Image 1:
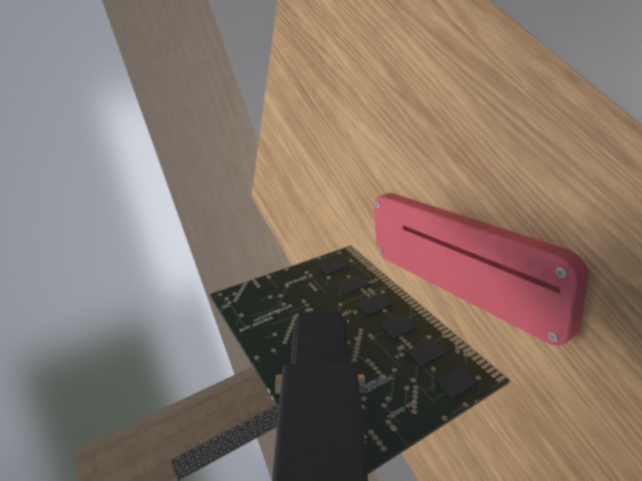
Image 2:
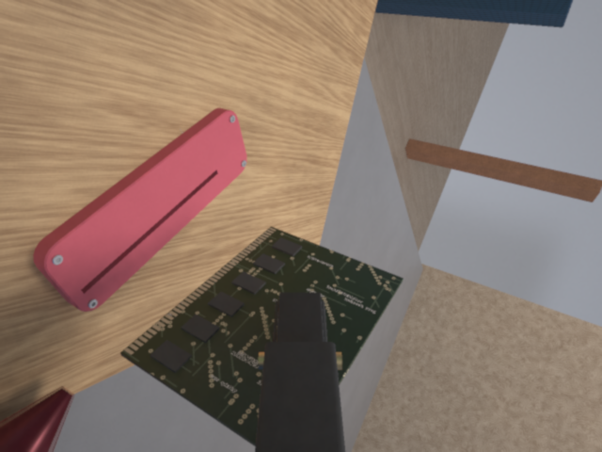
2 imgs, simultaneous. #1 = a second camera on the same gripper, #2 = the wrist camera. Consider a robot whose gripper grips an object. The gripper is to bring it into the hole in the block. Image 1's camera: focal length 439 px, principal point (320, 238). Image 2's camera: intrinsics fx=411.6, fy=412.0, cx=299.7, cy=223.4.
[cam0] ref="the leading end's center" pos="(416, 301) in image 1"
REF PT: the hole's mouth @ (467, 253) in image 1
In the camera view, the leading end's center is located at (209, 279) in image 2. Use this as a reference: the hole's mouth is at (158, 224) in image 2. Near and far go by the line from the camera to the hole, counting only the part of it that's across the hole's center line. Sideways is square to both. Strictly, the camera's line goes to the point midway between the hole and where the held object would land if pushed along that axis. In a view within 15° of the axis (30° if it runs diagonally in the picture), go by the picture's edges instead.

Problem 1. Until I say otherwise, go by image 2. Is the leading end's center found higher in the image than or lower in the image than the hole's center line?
Lower
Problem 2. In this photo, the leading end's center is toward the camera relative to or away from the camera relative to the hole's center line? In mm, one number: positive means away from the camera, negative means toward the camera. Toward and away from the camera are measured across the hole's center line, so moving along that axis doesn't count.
-7
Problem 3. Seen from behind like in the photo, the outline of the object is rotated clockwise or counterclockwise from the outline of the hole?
clockwise
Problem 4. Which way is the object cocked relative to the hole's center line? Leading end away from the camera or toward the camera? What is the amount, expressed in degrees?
Toward, 1°
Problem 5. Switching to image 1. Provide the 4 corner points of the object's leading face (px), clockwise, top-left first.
(353, 247), (505, 375), (503, 378), (353, 250)
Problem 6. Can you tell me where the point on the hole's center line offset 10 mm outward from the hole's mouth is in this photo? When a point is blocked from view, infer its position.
(452, 260)
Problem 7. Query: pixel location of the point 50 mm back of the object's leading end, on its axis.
(304, 352)
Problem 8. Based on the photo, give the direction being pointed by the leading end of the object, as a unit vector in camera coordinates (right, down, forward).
[0.85, -0.28, 0.45]
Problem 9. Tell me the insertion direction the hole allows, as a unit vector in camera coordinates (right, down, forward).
[0.85, -0.30, 0.44]
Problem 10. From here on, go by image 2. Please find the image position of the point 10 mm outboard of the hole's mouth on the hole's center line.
(173, 230)
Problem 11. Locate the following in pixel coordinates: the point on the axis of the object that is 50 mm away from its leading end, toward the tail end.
(314, 331)
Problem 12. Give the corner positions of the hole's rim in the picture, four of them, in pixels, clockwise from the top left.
(82, 288), (215, 170), (216, 174), (86, 292)
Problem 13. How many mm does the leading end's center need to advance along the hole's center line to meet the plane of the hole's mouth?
45 mm
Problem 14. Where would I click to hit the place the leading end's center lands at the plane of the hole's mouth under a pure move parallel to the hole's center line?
(135, 244)
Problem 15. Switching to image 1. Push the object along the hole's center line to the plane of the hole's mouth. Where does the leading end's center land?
(493, 264)
